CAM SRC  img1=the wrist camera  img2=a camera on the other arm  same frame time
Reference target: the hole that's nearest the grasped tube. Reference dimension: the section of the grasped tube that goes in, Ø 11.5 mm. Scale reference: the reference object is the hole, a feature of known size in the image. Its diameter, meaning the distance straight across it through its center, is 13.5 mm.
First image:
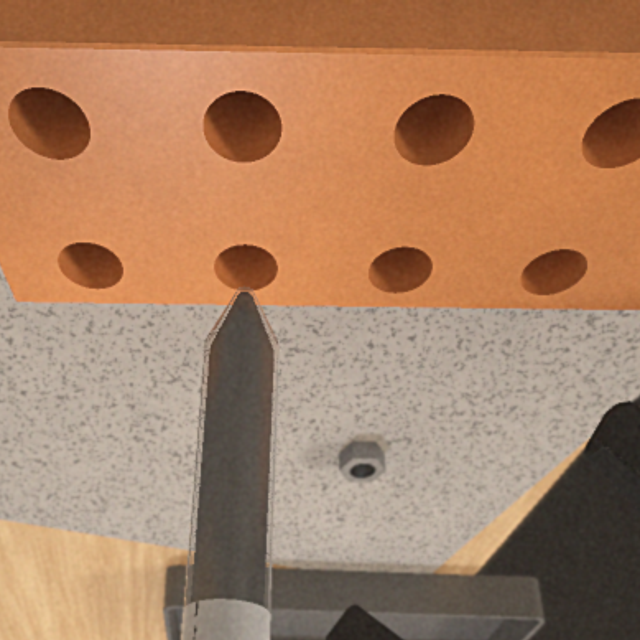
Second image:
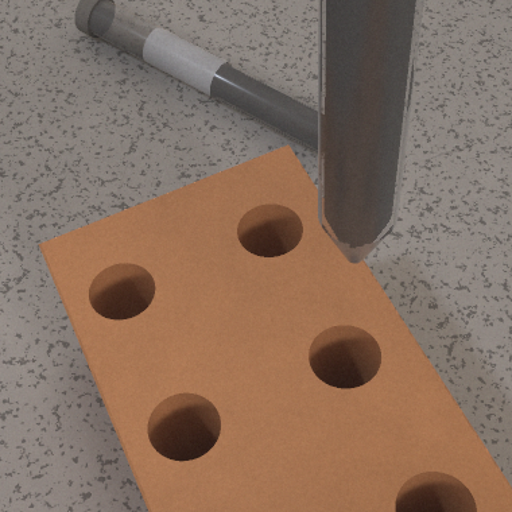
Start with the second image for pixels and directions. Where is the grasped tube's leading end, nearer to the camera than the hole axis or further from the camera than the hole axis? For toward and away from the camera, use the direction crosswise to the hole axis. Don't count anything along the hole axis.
Nearer
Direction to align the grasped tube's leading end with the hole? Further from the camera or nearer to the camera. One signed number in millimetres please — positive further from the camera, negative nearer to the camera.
+0.9
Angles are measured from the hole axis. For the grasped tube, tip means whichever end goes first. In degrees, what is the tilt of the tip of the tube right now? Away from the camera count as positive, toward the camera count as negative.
-2°
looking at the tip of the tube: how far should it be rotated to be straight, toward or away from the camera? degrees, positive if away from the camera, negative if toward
+2°
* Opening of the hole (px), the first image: (242, 128)
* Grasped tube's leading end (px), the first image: (245, 293)
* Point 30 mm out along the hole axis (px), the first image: (239, 270)
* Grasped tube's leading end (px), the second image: (355, 255)
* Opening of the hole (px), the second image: (344, 356)
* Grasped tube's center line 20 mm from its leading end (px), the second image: (360, 167)
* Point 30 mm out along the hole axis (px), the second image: (351, 266)
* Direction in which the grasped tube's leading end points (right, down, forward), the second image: [0.09, 0.54, 0.84]
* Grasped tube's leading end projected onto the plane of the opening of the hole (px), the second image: (347, 360)
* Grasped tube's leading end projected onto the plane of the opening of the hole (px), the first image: (248, 129)
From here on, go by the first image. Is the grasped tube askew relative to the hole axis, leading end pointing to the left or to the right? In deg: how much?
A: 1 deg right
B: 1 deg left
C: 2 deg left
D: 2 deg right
D
